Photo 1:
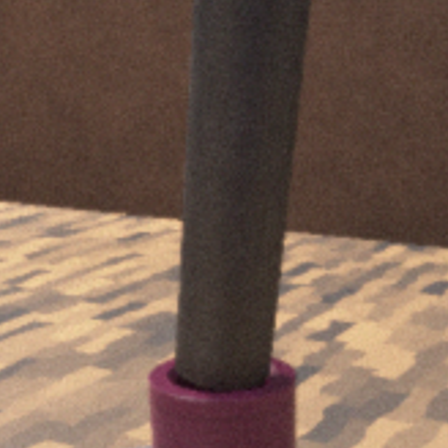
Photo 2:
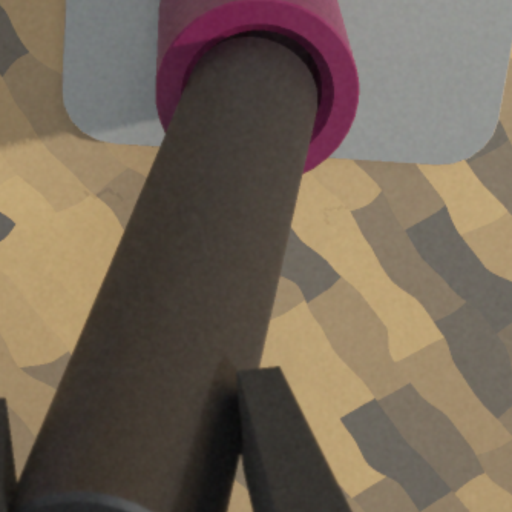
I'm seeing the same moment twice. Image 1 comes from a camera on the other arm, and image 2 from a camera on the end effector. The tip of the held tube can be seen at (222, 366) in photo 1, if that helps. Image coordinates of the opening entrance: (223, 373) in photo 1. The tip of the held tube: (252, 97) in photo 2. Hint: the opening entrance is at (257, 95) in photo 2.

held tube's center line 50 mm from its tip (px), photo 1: (239, 164)
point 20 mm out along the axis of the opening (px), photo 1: (221, 294)
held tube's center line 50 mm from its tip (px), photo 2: (206, 240)
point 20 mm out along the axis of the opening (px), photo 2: (263, 144)
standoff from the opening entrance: 2.2 mm
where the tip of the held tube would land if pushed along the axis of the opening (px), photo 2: (251, 92)
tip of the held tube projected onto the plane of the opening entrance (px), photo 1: (223, 375)
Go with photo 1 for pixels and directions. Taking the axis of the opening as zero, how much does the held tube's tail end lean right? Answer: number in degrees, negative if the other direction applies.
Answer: +5.3
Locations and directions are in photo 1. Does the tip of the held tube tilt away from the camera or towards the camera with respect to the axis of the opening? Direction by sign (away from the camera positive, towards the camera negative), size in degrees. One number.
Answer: +8.8
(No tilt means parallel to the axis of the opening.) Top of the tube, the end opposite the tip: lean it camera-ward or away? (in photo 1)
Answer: Away
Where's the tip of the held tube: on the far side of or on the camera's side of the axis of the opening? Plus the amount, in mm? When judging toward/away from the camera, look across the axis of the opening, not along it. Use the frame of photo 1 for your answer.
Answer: camera's side, 1.2 mm
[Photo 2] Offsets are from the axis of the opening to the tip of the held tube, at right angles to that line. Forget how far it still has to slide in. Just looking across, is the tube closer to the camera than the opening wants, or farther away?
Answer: closer
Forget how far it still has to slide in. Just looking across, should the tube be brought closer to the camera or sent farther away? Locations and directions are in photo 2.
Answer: farther away
